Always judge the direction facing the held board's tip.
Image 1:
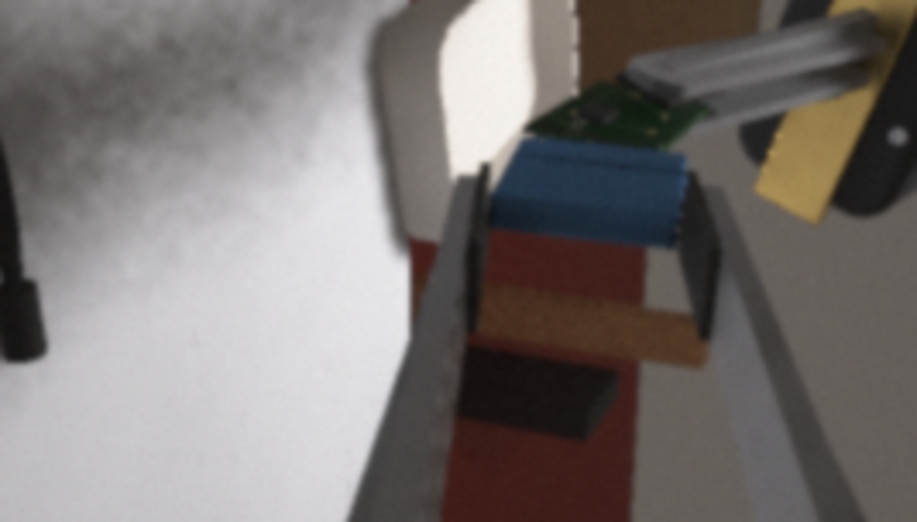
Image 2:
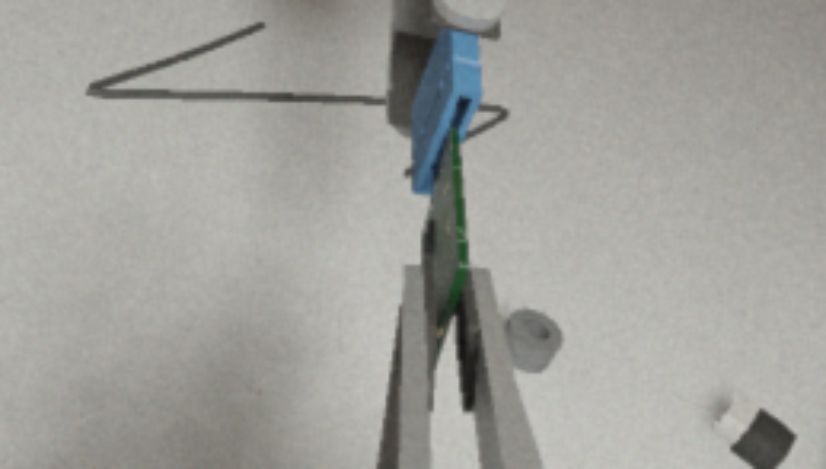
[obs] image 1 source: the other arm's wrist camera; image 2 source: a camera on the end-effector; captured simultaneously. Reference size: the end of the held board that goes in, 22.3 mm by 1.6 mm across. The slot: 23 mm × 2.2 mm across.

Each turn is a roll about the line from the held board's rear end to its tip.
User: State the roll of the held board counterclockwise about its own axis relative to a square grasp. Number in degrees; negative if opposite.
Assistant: 11

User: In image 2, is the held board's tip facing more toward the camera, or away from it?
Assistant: away
